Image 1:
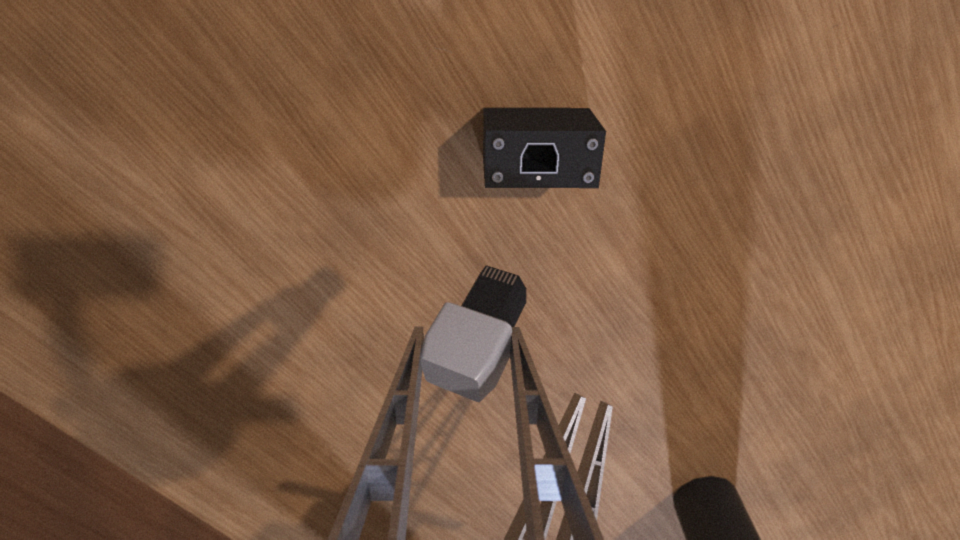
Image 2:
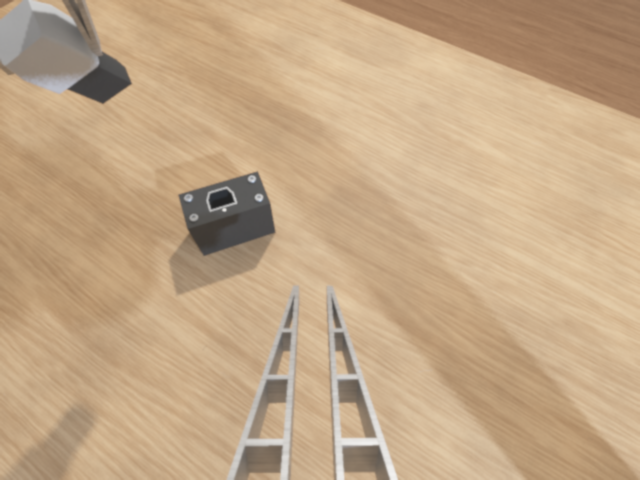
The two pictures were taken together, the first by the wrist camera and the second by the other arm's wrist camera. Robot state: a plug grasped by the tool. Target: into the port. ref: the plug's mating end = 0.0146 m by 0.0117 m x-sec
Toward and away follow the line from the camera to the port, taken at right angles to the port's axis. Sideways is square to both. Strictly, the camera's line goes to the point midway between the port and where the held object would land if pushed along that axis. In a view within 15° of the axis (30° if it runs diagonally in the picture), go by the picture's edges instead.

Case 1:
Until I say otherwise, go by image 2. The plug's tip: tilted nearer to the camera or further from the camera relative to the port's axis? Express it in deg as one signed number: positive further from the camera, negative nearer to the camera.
18
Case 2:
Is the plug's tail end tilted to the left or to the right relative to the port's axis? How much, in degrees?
28° left
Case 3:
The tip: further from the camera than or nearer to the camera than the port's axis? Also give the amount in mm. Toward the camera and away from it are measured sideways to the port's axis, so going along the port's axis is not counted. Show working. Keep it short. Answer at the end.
Image 2: tip at (112, 80), port at (220, 198)
Image 1: tip at (503, 282), port at (539, 158)
Let g be the gap along the axis, d the offset away from image 2's camera, and s the offset to the right in image 2
s ≈ -21.3 mm
In image 2 it looks 53.4 mm out along the axis: 0.59 g + 0.8 d + 0.06 s = 53.4
In image 1 it looks 30.0 mm out along the axis: 0.36 g - 0.91 d + 0.23 s = 30.0
Solving: g = 94.2 mm, d = -1.1 mm
Answer: 1.1 mm nearer
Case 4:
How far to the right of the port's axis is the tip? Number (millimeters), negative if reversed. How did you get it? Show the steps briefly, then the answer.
Tip at (112, 80), port at (220, 198)
Gap along the axis ≈ 94.3 mm
Pushed straight in, it lands at (188, 213)
Its miss has a component of 36.2 px to the left
Scale that way ≈ 1.7 px/mm
Offset = 36.2 / 1.7 = 21.3 mm
Answer: -21.3
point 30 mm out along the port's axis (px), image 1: (548, 184)
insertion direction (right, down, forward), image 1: [-0.01, -0.50, 0.86]
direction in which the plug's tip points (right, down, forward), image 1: [0.42, -0.71, 0.56]
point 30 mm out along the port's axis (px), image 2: (208, 167)
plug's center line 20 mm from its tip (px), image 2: (61, 55)
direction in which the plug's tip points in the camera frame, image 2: [0.26, -0.02, 0.96]
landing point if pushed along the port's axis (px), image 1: (491, 166)
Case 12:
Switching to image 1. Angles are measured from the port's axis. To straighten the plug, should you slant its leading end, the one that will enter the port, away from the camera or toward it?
away
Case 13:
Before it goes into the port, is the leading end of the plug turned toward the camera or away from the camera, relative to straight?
toward
